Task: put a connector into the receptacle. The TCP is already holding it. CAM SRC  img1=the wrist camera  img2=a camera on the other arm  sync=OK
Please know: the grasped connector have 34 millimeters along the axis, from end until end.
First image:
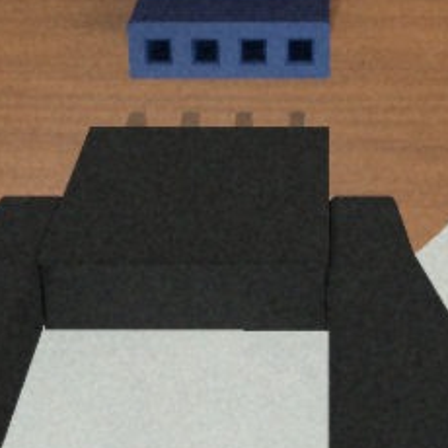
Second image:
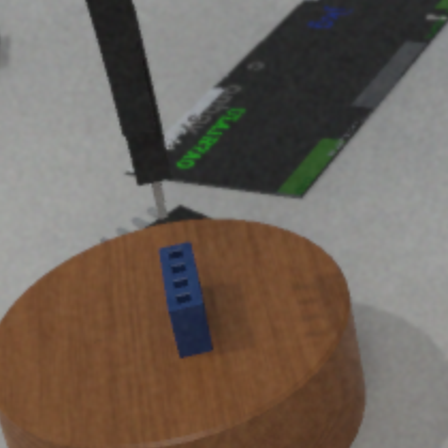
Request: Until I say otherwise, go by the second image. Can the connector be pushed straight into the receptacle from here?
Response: Yes. It's lined up and straight, so push it straight in.
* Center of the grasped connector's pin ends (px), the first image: [218, 119]
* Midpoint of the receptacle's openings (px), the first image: [229, 51]
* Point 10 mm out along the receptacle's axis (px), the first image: [222, 85]
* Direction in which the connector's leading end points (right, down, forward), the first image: [0.00, -0.43, 0.90]
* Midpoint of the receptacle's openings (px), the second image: [179, 275]
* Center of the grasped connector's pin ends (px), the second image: [159, 194]
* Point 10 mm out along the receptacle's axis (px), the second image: [169, 231]
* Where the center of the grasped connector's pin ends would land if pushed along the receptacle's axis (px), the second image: [178, 275]
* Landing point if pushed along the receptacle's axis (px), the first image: [230, 53]
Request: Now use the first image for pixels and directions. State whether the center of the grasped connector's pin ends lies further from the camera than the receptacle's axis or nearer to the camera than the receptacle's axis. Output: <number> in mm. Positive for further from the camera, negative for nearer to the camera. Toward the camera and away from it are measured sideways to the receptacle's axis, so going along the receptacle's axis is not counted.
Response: +0.2
